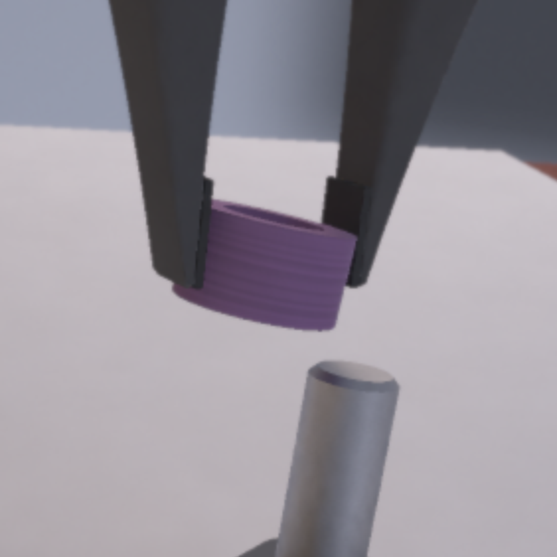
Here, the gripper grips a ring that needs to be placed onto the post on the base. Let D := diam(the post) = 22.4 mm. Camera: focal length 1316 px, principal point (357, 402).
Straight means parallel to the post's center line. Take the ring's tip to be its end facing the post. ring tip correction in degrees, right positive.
3
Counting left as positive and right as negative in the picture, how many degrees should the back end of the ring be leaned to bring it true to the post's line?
3°
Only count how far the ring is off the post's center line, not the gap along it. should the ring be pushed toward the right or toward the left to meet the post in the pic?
toward the right
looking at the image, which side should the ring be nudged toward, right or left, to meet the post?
right
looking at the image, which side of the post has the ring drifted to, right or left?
left
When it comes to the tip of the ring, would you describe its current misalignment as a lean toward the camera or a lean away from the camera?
Toward
